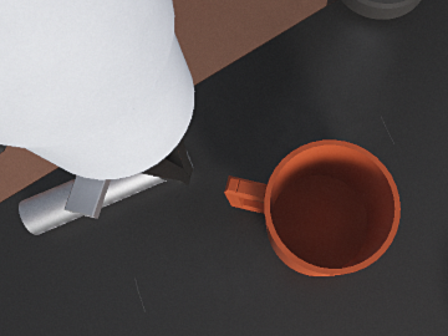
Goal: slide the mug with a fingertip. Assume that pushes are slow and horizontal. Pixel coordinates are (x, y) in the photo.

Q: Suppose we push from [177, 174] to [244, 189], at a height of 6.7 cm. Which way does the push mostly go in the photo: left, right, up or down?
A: right

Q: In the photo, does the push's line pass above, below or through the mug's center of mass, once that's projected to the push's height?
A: Through it

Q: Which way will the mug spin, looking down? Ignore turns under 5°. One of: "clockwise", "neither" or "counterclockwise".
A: neither
